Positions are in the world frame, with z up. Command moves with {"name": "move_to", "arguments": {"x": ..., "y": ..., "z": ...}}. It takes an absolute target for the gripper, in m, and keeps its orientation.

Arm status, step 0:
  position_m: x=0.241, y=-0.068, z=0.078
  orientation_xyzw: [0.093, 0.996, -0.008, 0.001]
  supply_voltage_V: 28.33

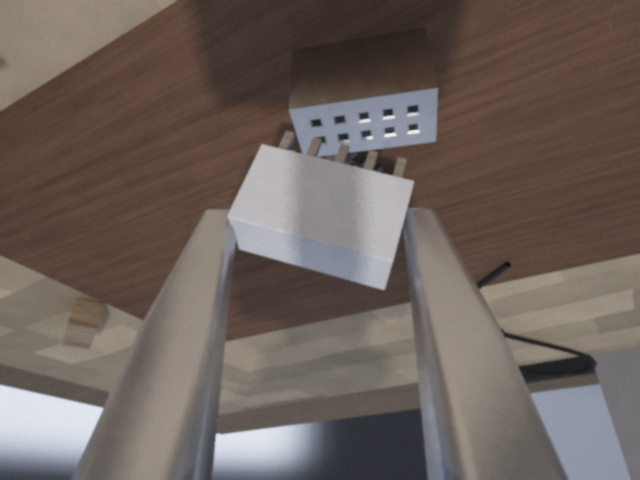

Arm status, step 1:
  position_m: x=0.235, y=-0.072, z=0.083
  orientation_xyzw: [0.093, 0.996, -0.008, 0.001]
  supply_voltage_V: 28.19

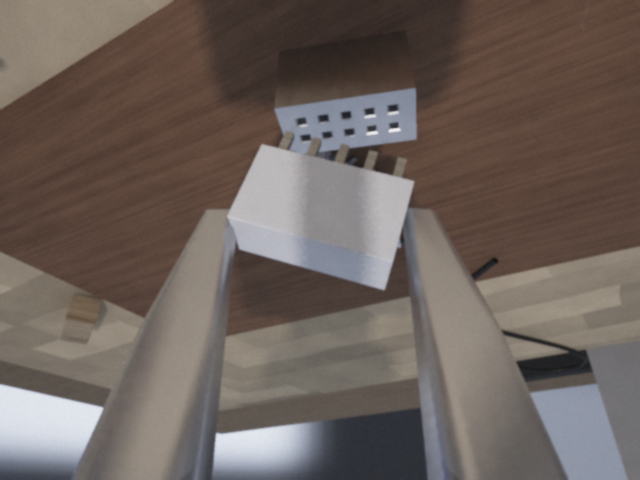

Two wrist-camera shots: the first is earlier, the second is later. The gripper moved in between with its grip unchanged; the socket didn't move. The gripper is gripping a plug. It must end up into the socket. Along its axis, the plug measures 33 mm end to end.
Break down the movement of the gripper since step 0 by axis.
x=-0.006, y=-0.004, z=0.005

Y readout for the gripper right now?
-0.072 m
